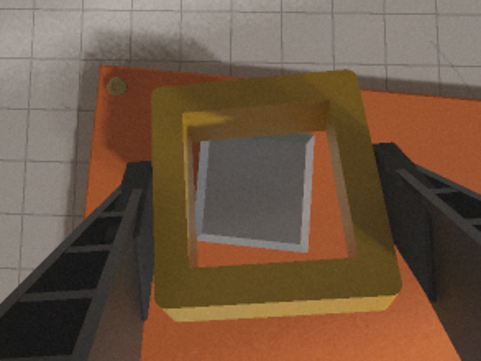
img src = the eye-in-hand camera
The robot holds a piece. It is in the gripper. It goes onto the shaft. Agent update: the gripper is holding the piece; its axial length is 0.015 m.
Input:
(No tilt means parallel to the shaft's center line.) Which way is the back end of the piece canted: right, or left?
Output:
It's canted left.
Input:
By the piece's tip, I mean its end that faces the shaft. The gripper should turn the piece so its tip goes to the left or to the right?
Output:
So the tip goes to the left.
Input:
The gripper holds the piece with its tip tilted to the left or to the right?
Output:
The tip is tilted to the right.
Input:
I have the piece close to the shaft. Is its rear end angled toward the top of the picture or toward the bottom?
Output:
Top
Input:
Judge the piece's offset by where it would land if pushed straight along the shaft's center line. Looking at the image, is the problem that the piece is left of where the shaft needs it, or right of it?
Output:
It's right of it.
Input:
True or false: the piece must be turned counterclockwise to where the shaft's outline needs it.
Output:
False
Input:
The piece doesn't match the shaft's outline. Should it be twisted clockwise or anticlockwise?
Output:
clockwise
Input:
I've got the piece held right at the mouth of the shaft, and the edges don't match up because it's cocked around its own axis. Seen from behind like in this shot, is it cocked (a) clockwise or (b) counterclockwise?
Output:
b
